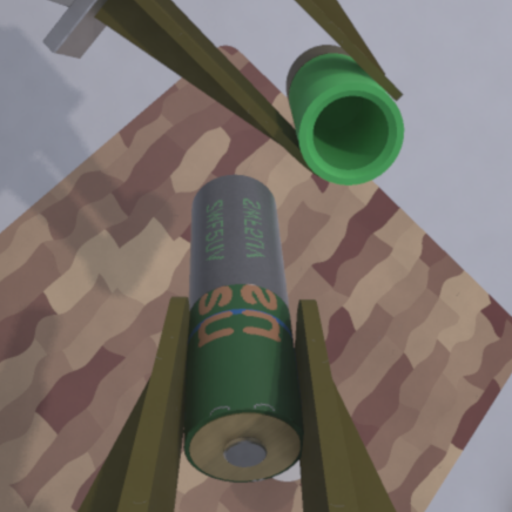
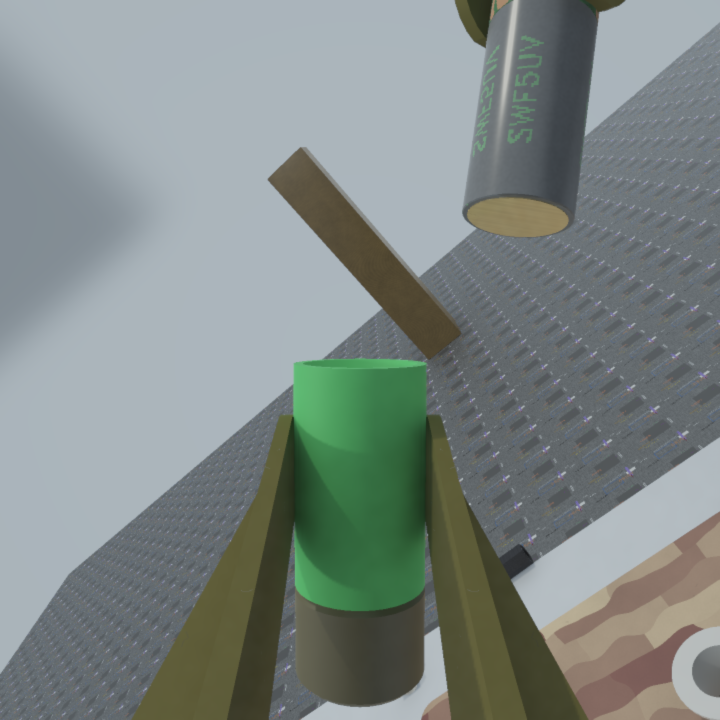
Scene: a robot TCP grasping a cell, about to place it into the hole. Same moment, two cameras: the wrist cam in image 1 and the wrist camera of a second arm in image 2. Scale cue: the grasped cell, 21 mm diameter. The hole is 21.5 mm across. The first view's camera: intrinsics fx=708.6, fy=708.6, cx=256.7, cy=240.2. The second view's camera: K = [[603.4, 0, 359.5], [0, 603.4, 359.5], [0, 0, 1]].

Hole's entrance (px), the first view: (351, 135)
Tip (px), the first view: (234, 209)
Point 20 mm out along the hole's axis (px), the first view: (362, 156)
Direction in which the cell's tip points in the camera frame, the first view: [-0.05, -0.62, 0.78]
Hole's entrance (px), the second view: (360, 363)
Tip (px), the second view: (516, 219)
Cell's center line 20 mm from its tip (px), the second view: (529, 122)
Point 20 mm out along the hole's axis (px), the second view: (360, 272)
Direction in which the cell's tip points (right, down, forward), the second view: [-0.16, 0.98, -0.13]
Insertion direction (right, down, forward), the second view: [0.00, 1.00, 0.07]
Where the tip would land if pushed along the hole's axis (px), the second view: (514, 369)
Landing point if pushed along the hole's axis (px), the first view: (235, 172)
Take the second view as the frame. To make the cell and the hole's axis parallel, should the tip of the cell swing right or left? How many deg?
7.8 degrees right
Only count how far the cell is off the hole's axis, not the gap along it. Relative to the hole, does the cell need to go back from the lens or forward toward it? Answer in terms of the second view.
Back from the lens, 13.0 mm.
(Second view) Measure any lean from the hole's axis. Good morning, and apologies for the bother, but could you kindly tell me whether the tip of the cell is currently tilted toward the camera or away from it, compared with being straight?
Toward
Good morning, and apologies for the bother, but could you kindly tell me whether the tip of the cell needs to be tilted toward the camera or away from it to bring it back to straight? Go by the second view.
Away
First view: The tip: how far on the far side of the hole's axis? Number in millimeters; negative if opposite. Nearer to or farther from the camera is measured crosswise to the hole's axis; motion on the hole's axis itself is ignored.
3.2
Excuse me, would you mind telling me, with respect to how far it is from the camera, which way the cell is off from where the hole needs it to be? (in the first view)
Too far from the camera
